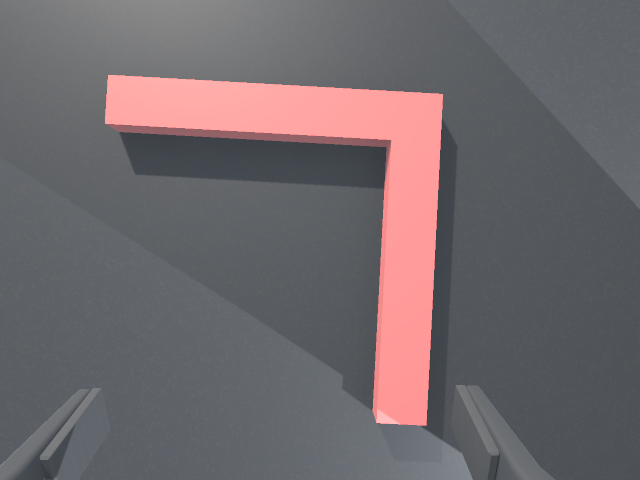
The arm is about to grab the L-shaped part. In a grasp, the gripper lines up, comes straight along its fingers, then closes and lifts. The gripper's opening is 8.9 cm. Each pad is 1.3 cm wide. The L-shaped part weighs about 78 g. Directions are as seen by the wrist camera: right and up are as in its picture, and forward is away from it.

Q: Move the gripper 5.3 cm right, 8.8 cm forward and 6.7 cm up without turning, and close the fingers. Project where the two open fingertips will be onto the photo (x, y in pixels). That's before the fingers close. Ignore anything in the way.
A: (317, 190) and (505, 189)

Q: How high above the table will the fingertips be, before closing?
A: 0.7 cm

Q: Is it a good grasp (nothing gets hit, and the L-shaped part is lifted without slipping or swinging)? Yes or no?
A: Yes

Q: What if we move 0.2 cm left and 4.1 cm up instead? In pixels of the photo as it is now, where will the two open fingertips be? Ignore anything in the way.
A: (101, 249) and (446, 247)
